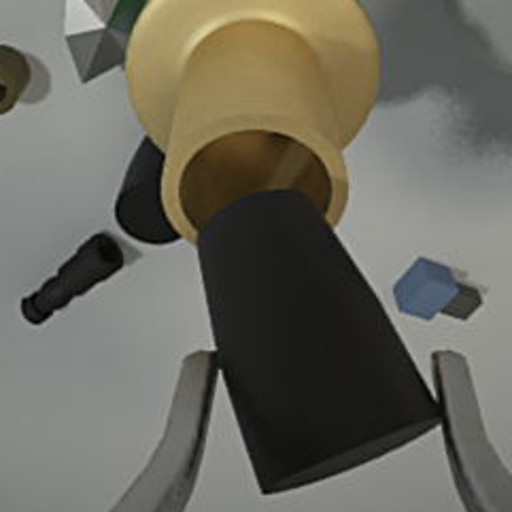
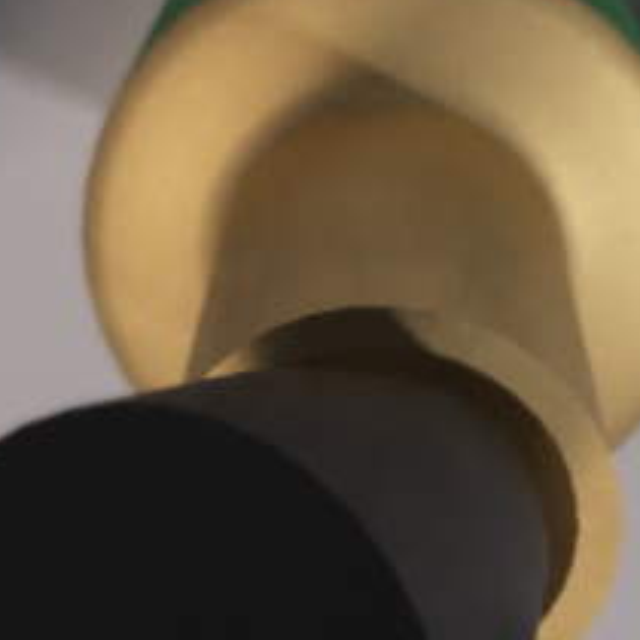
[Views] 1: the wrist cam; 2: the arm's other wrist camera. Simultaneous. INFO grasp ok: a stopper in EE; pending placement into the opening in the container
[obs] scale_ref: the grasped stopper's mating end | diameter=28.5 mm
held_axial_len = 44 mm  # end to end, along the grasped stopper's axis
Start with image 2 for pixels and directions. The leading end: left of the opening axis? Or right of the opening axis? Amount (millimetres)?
Right, 0.2 mm
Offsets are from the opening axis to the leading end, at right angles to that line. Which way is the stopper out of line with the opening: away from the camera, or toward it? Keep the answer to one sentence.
It is out of line toward the camera.
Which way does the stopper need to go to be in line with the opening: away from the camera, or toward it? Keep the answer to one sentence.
It needs to go away from the camera.
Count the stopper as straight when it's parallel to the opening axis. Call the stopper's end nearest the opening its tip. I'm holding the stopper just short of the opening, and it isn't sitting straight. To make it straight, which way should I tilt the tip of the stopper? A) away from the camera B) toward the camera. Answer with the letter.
B
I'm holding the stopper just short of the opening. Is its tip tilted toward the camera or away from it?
Away from the camera.
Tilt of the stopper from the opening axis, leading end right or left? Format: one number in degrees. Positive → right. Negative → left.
15
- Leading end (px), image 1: [256, 227]
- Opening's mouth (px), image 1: [255, 195]
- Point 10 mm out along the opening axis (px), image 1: [256, 230]
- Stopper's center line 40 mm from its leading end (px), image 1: [343, 434]
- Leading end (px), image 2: [387, 538]
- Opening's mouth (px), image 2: [385, 519]
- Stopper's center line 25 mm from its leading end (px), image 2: [273, 629]
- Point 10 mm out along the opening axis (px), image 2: [384, 603]
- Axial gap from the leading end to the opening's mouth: 6.2 mm
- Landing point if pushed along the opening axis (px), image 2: [388, 488]
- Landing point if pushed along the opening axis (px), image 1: [256, 206]
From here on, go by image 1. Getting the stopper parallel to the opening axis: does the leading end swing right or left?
Right
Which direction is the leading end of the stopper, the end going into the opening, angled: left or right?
left
